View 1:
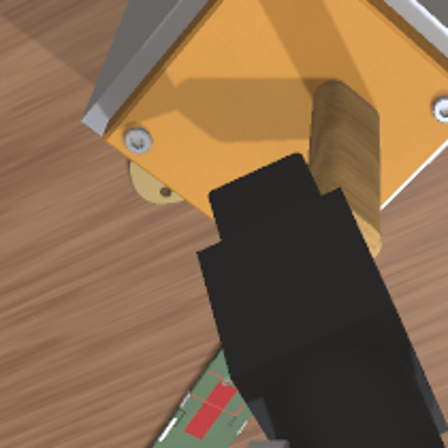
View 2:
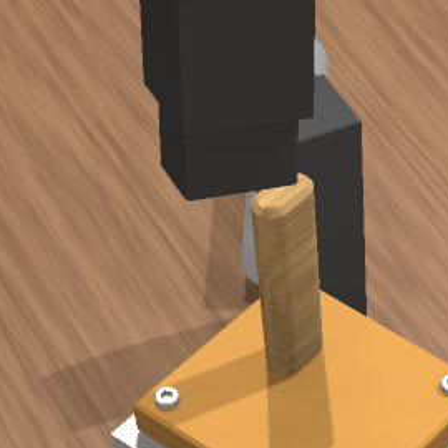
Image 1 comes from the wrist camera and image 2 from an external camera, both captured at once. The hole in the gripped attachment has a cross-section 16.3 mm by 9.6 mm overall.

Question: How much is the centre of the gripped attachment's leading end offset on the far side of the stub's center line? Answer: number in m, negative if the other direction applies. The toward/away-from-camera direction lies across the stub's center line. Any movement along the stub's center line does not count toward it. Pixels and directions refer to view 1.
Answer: -0.009

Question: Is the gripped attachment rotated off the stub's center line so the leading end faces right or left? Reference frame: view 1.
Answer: Left

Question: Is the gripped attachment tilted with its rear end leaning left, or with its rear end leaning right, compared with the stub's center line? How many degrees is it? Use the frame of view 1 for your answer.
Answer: Right, 14 deg

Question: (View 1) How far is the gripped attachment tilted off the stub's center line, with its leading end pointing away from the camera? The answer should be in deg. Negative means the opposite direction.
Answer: -2

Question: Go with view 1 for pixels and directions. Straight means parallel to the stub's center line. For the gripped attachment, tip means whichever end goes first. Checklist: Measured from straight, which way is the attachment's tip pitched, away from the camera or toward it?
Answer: The tip is pitched 2° toward the camera.

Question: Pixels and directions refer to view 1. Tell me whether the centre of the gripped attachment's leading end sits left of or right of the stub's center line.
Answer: Left

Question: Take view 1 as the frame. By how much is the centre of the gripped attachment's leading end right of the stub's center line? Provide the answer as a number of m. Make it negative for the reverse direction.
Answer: -0.010

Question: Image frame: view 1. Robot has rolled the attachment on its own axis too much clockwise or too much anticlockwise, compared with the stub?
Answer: clockwise

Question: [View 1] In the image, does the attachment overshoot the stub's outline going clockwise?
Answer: Yes.
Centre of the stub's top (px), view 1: (342, 235)
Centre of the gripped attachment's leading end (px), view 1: (280, 225)
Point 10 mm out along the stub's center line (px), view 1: (341, 266)
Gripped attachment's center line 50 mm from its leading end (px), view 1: (354, 429)
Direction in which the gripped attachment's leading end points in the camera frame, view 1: [-0.28, -0.66, 0.70]
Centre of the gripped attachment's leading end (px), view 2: (229, 174)
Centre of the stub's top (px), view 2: (281, 190)
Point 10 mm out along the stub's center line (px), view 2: (278, 153)
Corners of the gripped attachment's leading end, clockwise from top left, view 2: (159, 164), (269, 148), (299, 184), (186, 202)
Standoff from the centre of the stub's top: 0.013 m
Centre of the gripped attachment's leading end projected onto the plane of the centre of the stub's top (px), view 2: (234, 223)
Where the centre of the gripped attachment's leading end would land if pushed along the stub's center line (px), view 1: (285, 186)

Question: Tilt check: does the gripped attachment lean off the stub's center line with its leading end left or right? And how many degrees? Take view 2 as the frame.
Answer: Left, 4 deg

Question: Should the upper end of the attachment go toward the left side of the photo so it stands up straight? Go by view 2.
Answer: Yes
